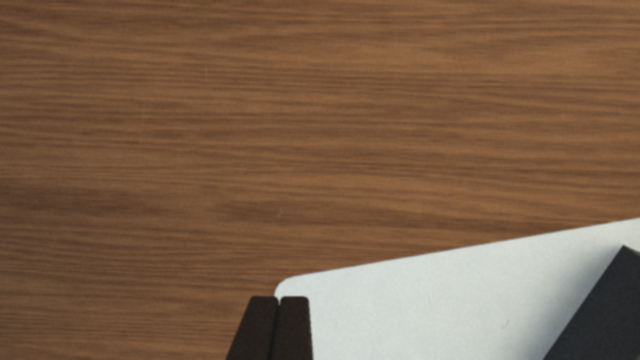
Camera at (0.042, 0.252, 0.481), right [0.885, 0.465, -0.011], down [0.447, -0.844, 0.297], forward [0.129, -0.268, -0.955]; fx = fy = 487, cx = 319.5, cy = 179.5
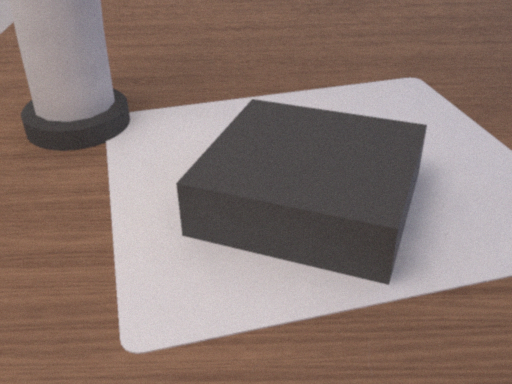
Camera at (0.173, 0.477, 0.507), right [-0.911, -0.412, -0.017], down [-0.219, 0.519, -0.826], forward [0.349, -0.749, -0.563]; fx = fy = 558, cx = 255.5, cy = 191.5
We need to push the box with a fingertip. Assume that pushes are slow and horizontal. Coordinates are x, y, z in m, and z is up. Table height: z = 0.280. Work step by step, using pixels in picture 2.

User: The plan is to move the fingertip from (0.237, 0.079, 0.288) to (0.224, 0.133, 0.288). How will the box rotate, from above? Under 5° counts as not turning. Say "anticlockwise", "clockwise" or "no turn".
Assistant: Center of mass: (310, 177)
Path: (392, 142) to (394, 179)
Looking along the push, its line passes 0.058 m left of the center of mass.
Pushing on the left turns it clockwise.
Answer: clockwise
